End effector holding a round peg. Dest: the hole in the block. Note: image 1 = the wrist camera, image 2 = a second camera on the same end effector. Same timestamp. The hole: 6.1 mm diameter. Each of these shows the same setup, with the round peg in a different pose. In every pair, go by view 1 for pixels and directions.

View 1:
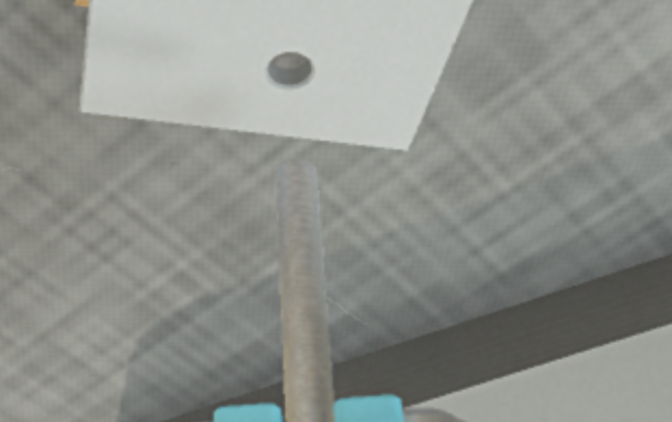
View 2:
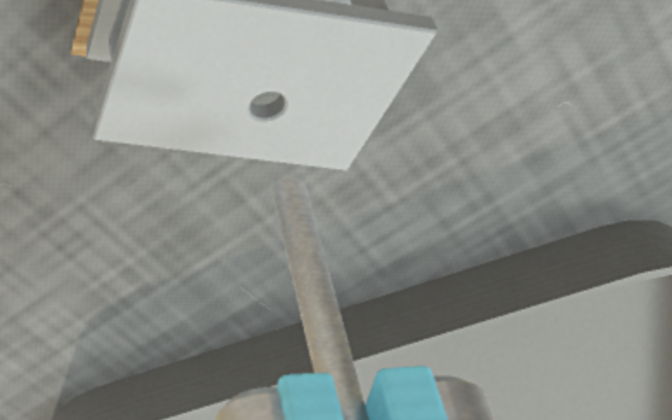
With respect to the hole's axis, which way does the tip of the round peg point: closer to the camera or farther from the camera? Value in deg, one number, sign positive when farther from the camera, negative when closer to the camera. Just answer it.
0

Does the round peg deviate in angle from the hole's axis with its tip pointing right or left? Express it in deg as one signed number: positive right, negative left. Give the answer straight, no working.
0

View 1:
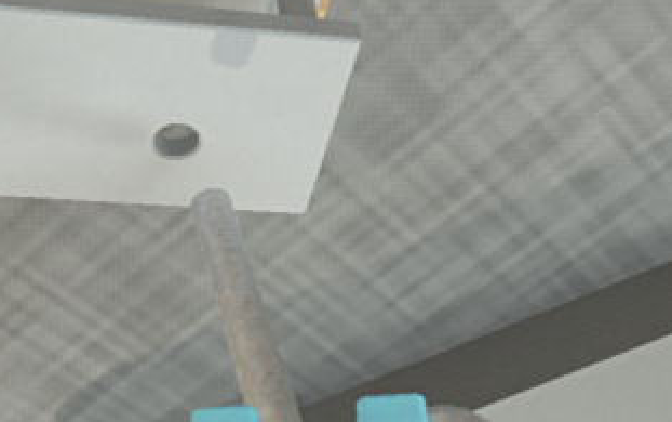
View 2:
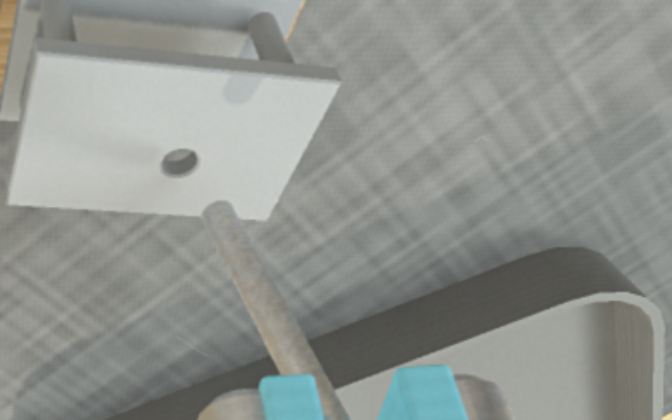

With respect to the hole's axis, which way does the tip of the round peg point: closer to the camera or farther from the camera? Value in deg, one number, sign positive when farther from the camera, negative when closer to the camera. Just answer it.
4

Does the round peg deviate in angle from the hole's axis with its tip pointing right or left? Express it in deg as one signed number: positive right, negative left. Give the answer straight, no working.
-8
